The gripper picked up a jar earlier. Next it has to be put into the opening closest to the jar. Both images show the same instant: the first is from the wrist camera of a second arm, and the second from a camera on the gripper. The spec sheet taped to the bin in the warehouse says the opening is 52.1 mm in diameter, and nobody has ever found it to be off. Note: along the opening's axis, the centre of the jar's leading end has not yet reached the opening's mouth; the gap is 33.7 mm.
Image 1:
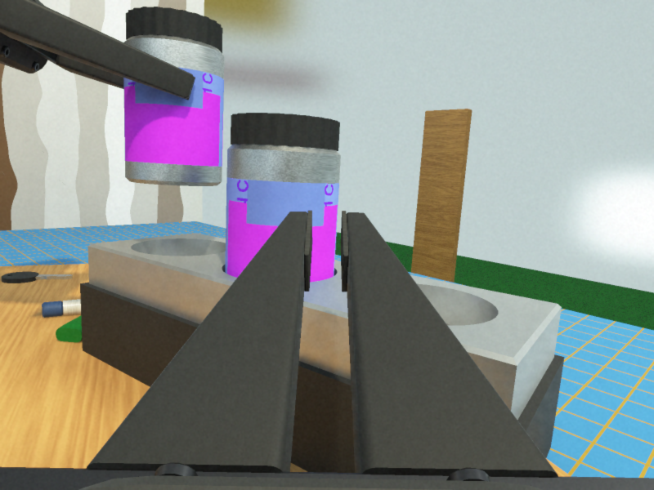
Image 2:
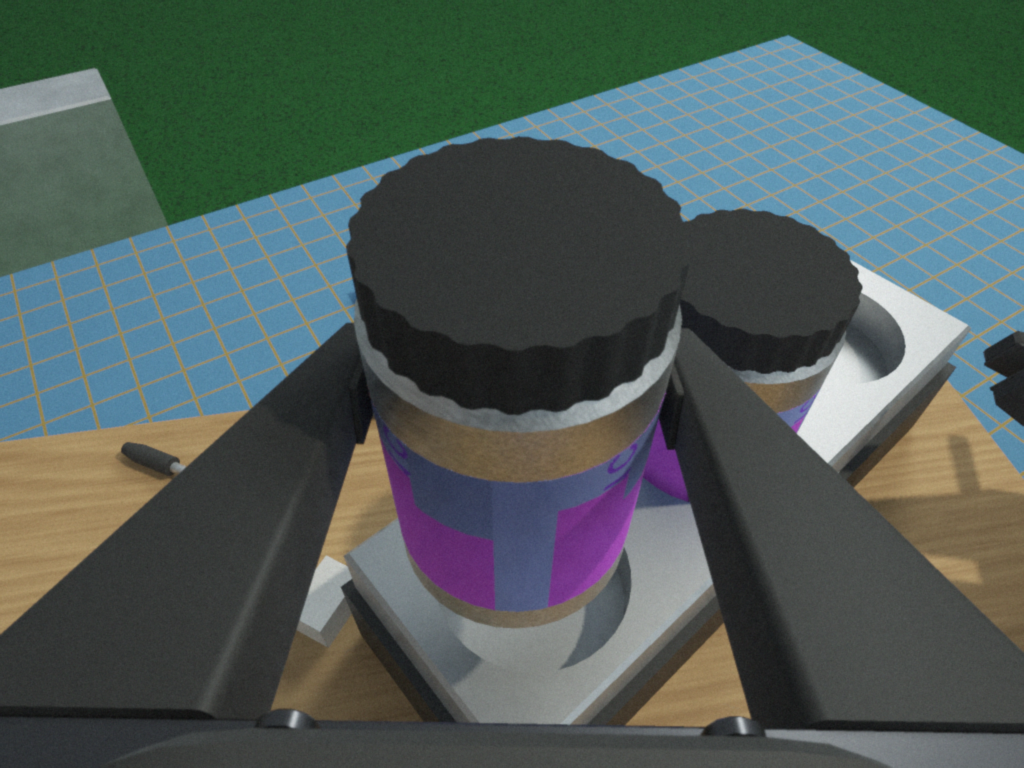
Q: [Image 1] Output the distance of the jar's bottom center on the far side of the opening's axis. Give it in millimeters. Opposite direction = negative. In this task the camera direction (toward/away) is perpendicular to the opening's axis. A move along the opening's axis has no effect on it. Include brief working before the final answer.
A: Image 1: bottom at [174, 183], opening at [183, 246]
Image 2: bottom at [514, 523], opening at [533, 571]
Let g be the gap along the axis, d the offset away from image 1's camera, and s the offset to the right in image 1
s ≈ -4.1 mm
In image 1 it looks 34.2 mm out along the axis: 0.98 g + 0.18 d = 34.2
In image 2 it looks -4.9 mm across the axis (right is positive): -0.99 d - 0.15 s = -4.9
Solving: g = 33.9 mm, d = 5.6 mm
Answer: 5.6
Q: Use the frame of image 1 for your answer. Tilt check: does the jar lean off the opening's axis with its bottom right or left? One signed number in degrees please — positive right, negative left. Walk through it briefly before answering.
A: Bottom at [174, 183]
50 mm back along its center line: [175, 86]
If it were straight, that would be at [174, 86]
The difference has a component of 0.5 px right
At about 2.04 px/mm, that's 0.5 / 2.04 = 0.2 mm
Its top leans asin(0.2 / 50) = 0° that way
Answer: 0
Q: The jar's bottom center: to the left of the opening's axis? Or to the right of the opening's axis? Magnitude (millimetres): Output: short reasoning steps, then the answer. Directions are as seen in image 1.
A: Bottom at [174, 183], opening at [183, 246]
Gap along the axis ≈ 33.7 mm
Pushed straight in, it lands at [175, 244]
Its miss has a component of 8.0 px left
Scale that way ≈ 1.92 px/mm
Offset = 8.0 / 1.92 = 4.2 mm
Answer: Left, 4.2 mm
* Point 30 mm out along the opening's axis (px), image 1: [183, 191]
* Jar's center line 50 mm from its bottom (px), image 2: [516, 376]
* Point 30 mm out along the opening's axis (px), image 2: [536, 514]
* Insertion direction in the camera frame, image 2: [-0.01, 0.66, 0.76]
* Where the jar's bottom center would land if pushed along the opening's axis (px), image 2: [513, 587]
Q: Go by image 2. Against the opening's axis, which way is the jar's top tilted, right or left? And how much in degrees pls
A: 0 degrees
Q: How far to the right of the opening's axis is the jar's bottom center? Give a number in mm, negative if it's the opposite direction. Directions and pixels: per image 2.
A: -5.0
